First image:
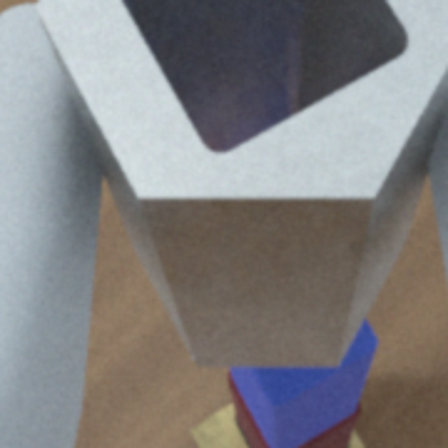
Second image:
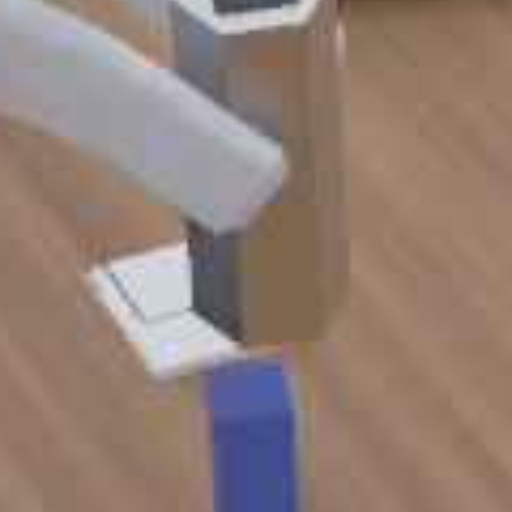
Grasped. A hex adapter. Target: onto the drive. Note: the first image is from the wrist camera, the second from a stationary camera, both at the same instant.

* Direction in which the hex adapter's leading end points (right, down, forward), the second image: [0.02, 0.85, 0.53]
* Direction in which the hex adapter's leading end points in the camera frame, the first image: [0.00, 0.43, 0.90]
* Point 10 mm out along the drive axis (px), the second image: (243, 326)
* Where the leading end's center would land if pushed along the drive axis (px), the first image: (269, 281)
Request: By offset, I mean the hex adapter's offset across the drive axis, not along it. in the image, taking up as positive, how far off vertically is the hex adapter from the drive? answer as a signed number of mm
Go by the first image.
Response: +3.0 mm
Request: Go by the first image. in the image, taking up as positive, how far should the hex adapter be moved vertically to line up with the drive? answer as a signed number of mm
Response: -3.0 mm
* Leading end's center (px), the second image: (272, 301)
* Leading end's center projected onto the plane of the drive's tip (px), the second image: (277, 384)
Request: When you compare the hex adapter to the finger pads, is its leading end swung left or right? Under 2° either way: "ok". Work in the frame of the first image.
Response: ok
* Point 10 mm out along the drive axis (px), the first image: (297, 297)
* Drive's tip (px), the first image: (296, 321)
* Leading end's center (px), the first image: (268, 245)
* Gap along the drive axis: 12.9 mm
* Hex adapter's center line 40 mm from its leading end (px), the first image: (260, 60)
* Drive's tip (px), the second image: (248, 390)
